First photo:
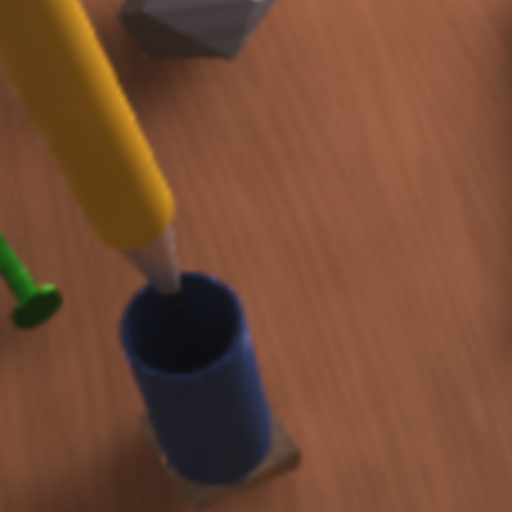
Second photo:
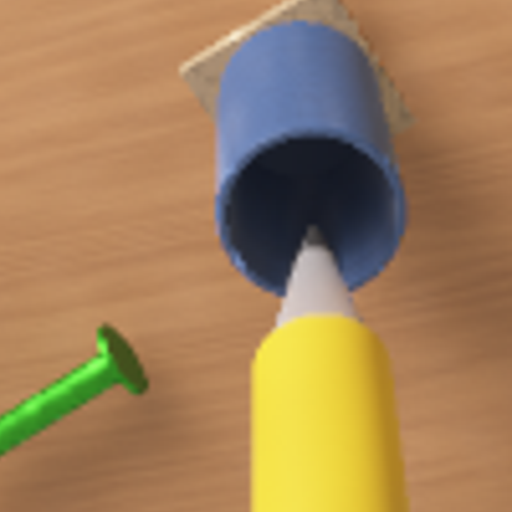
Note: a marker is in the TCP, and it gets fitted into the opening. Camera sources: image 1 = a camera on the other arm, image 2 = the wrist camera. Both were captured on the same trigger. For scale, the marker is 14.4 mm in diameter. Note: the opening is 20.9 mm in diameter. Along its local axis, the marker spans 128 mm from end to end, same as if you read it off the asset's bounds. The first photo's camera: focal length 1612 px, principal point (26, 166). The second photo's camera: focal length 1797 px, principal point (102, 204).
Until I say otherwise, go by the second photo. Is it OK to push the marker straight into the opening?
Not yet. Swing the marker's back end 6° nearer to the camera, pivoting on its leading end. Then push it straight in.
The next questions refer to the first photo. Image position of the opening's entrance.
(181, 324)
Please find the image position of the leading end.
(179, 306)
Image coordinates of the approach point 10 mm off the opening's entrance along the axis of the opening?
(172, 296)
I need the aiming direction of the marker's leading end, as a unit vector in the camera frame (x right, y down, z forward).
[0.33, 0.57, 0.75]
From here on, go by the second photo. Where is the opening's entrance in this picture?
(311, 216)
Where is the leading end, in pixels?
(313, 231)
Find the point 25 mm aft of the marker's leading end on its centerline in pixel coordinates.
(320, 344)
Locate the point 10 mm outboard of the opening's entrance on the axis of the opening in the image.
(314, 248)
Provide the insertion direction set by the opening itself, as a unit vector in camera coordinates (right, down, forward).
[0.07, -0.37, 0.93]
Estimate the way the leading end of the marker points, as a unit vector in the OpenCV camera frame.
[0.07, -0.47, 0.88]
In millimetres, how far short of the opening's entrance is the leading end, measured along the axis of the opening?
6.5 mm
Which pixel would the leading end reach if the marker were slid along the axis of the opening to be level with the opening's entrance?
(311, 210)
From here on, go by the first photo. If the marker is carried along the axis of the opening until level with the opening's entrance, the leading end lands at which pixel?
(185, 324)
